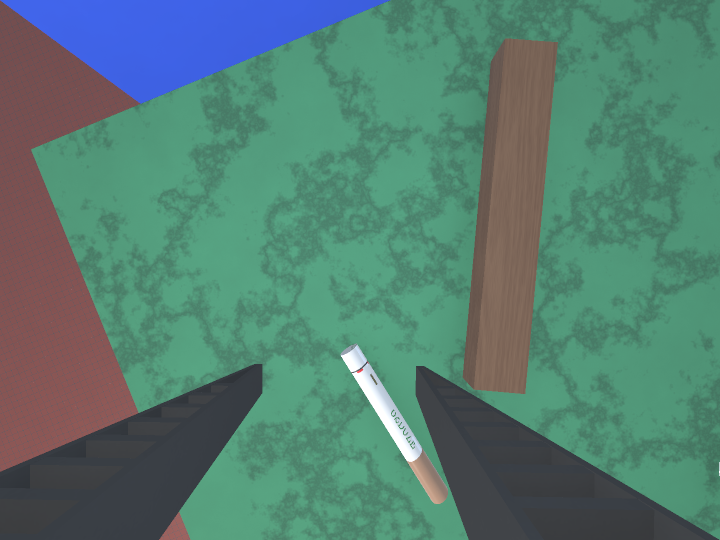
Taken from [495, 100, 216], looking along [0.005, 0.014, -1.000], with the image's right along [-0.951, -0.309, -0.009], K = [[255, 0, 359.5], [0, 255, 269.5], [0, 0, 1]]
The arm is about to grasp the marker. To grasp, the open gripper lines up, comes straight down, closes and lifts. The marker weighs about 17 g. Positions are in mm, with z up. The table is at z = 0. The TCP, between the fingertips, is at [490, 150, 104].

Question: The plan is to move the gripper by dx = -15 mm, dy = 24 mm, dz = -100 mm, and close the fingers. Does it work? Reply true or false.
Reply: true

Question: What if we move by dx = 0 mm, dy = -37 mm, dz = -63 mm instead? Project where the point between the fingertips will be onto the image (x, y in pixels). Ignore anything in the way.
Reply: [363, 288]

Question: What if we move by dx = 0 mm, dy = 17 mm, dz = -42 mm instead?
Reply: [336, 375]

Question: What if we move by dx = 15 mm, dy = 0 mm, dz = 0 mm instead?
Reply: [307, 369]

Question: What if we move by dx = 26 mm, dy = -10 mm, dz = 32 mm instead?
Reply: [260, 367]
